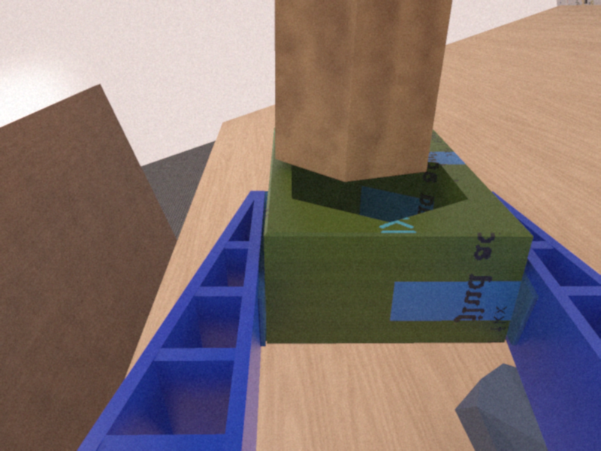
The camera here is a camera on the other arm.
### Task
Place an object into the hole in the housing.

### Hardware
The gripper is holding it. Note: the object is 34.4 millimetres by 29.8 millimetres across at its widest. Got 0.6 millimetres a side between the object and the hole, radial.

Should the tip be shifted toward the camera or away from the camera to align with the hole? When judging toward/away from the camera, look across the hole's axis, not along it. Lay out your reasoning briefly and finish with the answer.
Tip at (352, 150), hole at (372, 179)
Gap along the axis ≈ 1.5 mm
Pushed straight in, it lands at (352, 157)
Its miss has a component of 20.7 px away from the camera
Scale that way ≈ 1.74 px/mm
Offset = 20.7 / 1.74 = 11.9 mm
Answer: toward
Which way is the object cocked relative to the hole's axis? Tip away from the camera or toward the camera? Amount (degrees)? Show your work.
If it were straight, the object would be seen about 71° from end-on
It's seen about 71° from end-on
Its rear end leans 71 - 71 = 0°
Answer: 0 deg
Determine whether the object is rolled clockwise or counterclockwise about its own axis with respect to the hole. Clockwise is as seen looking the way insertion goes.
clockwise
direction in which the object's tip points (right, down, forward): [-0.02, 0.88, 0.47]
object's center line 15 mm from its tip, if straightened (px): (357, 78)
